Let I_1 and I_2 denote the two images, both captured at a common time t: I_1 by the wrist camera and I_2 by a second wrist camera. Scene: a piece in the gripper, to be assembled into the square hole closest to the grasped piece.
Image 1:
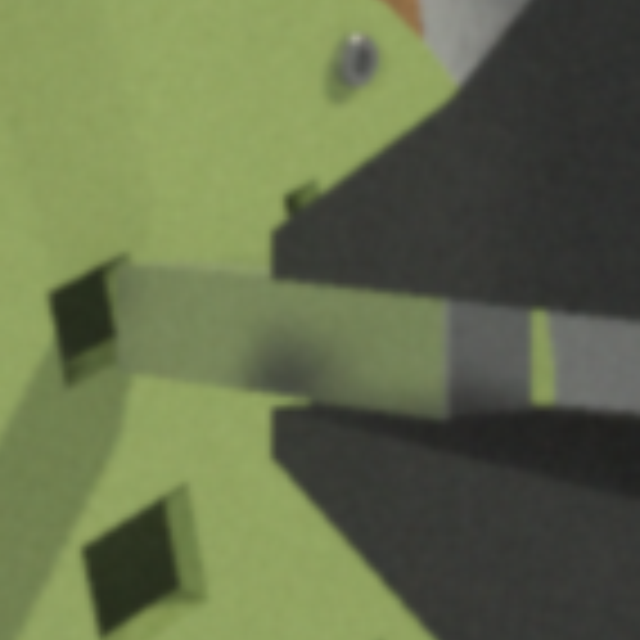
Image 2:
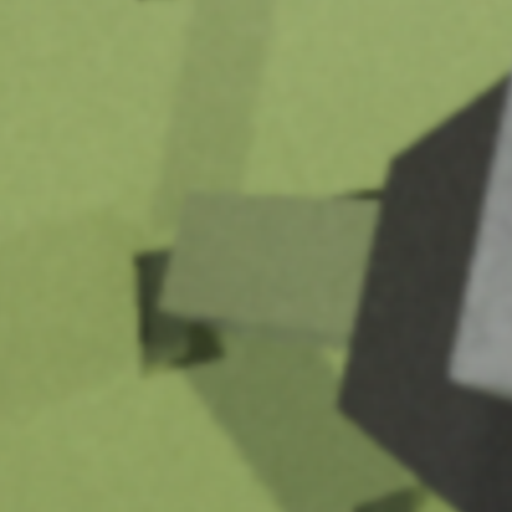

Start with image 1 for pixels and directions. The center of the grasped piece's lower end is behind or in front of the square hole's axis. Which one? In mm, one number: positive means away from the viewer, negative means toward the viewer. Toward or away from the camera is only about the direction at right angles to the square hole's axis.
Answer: 3.0
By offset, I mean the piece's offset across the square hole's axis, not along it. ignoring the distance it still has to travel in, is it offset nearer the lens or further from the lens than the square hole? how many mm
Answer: further from the lens, 3.0 mm
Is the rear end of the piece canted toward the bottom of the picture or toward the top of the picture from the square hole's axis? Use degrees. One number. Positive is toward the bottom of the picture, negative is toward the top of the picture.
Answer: -8
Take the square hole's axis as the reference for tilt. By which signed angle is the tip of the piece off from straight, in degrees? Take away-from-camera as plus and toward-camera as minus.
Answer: +7°
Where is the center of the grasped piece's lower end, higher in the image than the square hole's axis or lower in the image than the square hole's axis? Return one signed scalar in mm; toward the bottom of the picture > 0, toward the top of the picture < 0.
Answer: -2.3
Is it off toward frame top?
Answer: Yes
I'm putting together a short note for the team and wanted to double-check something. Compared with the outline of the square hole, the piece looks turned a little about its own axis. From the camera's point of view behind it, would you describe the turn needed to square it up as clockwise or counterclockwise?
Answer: Counterclockwise
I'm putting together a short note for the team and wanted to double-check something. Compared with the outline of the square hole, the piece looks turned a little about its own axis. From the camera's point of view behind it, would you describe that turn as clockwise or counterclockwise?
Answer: Clockwise
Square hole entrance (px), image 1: [97, 319]
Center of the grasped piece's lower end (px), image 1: [157, 315]
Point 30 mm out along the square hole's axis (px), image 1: [320, 398]
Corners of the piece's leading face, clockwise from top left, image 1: [114, 263], [198, 261], [197, 365], [114, 371]
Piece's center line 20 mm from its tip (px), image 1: [295, 329]
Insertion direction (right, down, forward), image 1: [-0.64, -0.15, 0.75]
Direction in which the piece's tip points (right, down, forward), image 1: [-0.59, 0.01, 0.80]
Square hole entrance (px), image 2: [180, 307]
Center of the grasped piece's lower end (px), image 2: [216, 265]
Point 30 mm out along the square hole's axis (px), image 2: [463, 322]
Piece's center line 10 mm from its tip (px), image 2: [291, 271]
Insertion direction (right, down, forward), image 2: [-0.73, 0.03, 0.69]
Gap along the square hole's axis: 4.6 mm
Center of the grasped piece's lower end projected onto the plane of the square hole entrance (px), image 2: [177, 263]
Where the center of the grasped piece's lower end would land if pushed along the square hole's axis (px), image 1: [126, 304]
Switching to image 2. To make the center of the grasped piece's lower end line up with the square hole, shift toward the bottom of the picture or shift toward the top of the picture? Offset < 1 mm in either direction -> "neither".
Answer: Down
